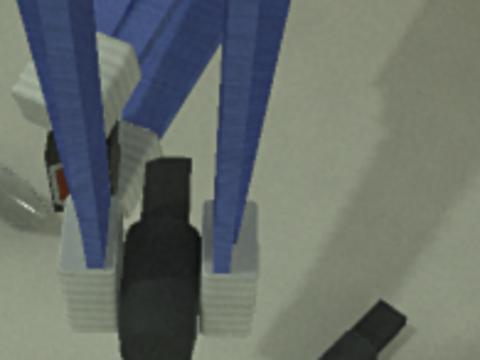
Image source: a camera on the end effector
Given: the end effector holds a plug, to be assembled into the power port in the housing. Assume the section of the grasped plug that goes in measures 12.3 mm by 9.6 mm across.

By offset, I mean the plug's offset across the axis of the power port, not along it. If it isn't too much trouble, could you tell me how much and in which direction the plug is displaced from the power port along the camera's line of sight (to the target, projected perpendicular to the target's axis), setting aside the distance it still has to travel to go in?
6.1 mm toward the camera
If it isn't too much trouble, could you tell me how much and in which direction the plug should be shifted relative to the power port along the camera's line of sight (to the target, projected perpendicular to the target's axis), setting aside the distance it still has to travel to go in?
6.1 mm away from the camera
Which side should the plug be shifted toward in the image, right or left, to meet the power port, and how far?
Left, 18.4 mm
